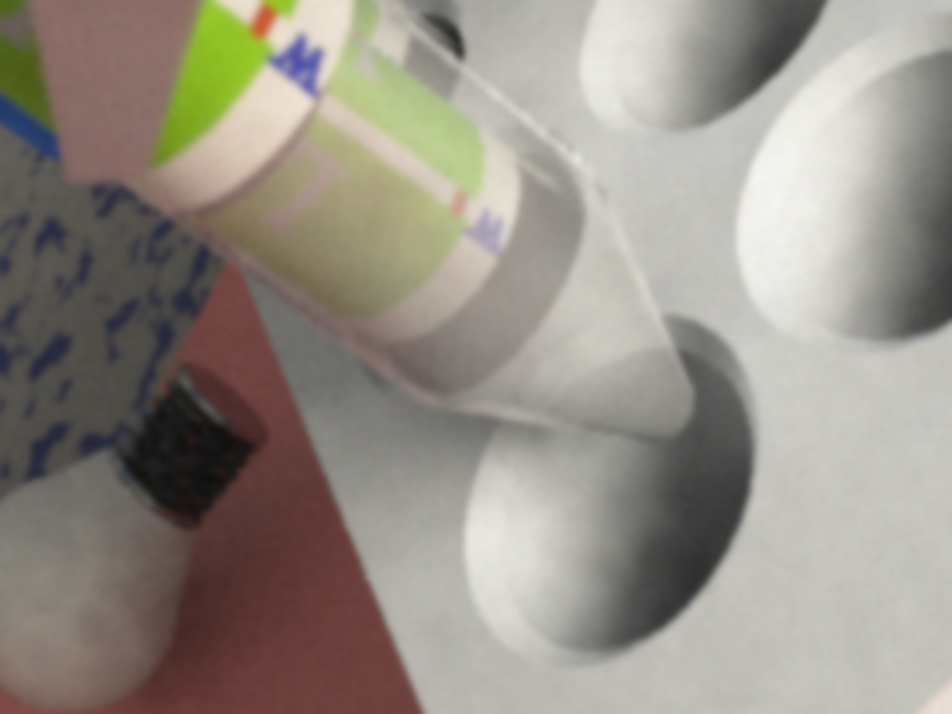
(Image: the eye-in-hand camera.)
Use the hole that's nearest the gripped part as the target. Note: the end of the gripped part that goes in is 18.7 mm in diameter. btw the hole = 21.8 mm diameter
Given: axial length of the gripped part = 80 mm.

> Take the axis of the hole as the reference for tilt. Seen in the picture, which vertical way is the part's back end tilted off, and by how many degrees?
Up, 2.4°
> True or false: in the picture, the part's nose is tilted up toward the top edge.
False
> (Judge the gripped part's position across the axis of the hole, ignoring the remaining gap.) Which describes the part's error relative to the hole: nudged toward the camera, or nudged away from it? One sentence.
It's nudged toward the camera.
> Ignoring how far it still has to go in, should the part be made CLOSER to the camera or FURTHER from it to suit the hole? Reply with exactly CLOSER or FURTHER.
FURTHER
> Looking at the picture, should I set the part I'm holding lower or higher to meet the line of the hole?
lower
